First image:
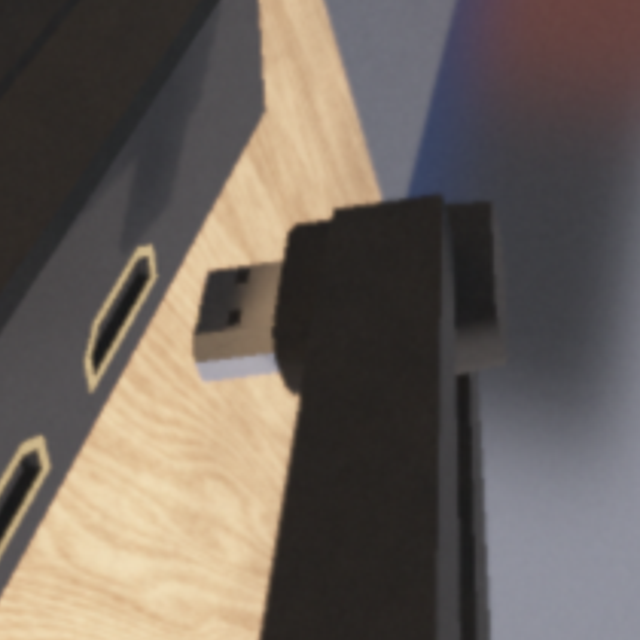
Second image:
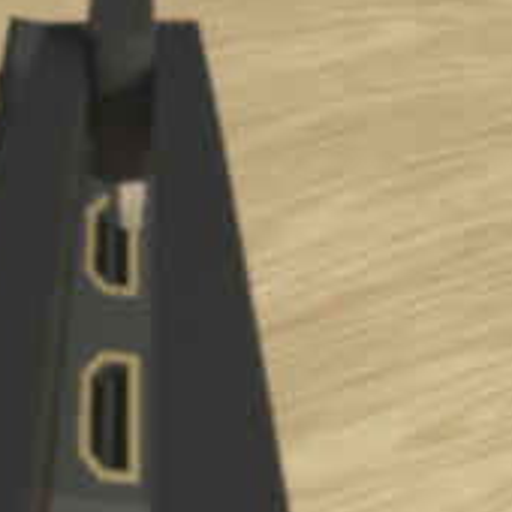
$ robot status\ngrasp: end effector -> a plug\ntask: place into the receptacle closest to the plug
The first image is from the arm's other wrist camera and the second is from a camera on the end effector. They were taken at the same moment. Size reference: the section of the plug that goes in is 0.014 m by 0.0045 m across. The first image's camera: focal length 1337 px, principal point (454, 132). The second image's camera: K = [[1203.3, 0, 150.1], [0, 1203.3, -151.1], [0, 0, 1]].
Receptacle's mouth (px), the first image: (120, 308)
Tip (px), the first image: (204, 318)
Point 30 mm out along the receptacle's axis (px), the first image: (403, 365)
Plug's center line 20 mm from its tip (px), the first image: (394, 293)
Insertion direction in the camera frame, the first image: [-0.97, -0.17, 0.14]
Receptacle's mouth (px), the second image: (112, 242)
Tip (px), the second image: (126, 196)
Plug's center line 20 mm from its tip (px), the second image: (122, 72)
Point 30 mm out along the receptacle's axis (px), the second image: (154, 94)
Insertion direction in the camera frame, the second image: [-0.20, 0.82, 0.54]
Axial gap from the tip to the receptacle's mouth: 8.5 mm
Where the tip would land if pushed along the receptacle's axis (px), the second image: (115, 235)
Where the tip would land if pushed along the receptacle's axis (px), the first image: (126, 302)
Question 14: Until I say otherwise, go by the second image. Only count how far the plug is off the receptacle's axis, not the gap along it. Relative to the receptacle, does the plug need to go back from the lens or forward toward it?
Forward toward the lens, 1.4 mm.
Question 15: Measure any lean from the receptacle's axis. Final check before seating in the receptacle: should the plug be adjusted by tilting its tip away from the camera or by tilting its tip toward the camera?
It should be adjusted by tilting its tip 10° away from the camera.
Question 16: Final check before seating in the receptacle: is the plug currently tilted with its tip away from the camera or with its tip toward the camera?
It is tilted with its tip 10° toward the camera.
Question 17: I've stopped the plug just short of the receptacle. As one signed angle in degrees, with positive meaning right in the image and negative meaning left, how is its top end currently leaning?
-15°
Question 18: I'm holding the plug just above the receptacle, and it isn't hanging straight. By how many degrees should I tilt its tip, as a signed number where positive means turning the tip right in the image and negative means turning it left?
-15°
